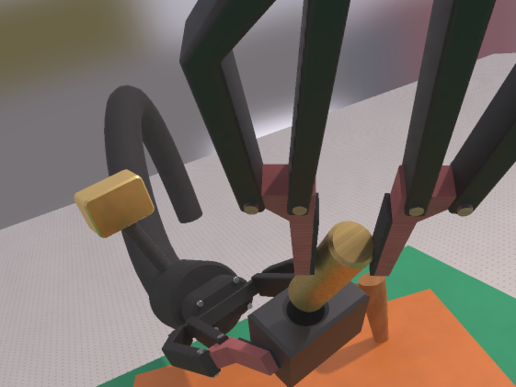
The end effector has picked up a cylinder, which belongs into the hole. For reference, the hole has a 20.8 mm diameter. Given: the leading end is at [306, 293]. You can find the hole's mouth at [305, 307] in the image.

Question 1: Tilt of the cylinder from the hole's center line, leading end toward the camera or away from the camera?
away
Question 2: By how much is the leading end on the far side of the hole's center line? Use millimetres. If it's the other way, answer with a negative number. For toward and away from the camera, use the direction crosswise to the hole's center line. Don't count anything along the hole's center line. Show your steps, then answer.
Leading end at [306, 293], hole at [305, 307]
Gap along the axis ≈ 12.4 mm
Pushed straight in, it lands at [305, 307]
Its miss has a component of 0.3 px toward the camera
Scale that way ≈ 1.55 px/mm
Offset = 0.3 / 1.55 = 0.2 mm
=> -0.2
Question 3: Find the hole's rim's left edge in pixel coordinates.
[286, 306]
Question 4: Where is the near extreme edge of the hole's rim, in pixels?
[304, 324]
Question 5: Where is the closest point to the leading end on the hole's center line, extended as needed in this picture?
[306, 293]
